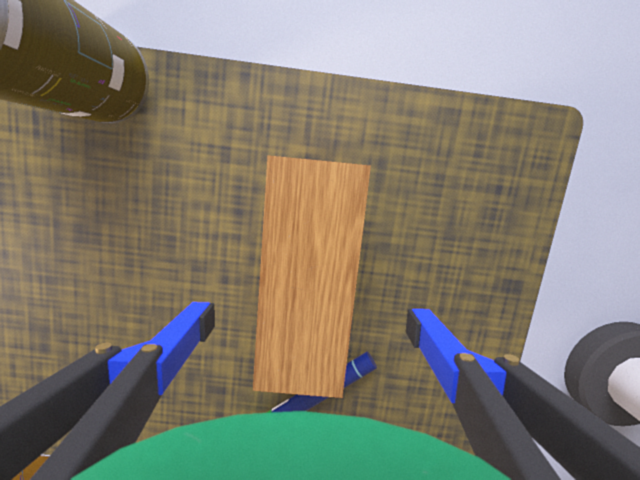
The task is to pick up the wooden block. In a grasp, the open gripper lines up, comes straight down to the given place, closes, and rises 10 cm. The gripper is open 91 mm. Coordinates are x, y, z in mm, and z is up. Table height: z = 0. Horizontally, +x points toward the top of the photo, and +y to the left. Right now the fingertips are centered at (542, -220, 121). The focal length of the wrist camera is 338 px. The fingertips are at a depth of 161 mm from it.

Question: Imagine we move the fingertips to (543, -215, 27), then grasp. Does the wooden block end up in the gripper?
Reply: Yes.

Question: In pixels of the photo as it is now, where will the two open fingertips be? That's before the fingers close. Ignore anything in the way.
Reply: (244, 260) and (366, 264)

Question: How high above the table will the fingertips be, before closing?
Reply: 27 mm
